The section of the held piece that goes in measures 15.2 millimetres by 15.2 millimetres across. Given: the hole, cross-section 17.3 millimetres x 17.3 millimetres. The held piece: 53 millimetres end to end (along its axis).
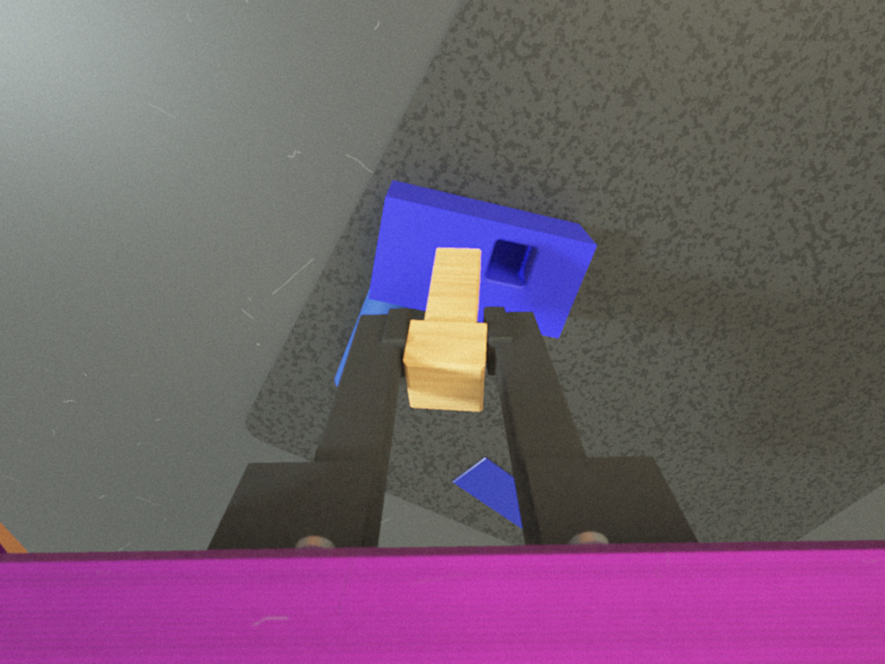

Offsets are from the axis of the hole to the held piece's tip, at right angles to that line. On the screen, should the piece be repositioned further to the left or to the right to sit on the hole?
It should be repositioned further to the right.

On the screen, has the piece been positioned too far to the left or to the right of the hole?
It has been positioned too far to the left.

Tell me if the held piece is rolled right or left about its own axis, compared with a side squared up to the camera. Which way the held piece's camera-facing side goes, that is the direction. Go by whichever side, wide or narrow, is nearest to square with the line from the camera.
left

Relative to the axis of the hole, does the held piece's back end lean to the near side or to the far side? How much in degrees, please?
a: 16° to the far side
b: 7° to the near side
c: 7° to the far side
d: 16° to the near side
a

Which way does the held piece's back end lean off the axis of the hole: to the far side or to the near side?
far side

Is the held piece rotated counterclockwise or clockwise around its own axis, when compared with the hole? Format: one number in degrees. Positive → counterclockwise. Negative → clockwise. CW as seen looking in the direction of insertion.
14

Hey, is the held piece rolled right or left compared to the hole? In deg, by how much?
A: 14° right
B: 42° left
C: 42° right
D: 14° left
D

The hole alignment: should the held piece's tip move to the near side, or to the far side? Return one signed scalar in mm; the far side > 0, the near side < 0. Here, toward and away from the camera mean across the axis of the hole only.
13

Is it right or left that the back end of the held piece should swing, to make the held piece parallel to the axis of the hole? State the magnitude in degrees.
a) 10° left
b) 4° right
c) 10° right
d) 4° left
c
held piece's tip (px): (458, 265)
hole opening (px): (511, 264)
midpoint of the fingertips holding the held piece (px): (447, 324)
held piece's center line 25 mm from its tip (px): (453, 316)
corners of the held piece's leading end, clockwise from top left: (436, 247), (480, 249), (479, 283), (438, 281)
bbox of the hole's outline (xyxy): [484, 239, 539, 288]
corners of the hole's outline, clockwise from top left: (496, 239), (539, 248), (525, 288), (484, 279)
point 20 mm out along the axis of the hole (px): (518, 285)
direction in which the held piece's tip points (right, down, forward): [0.10, -0.73, 0.67]
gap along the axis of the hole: 21 mm
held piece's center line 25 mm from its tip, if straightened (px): (461, 296)
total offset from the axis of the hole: 23 mm
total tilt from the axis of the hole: 18°
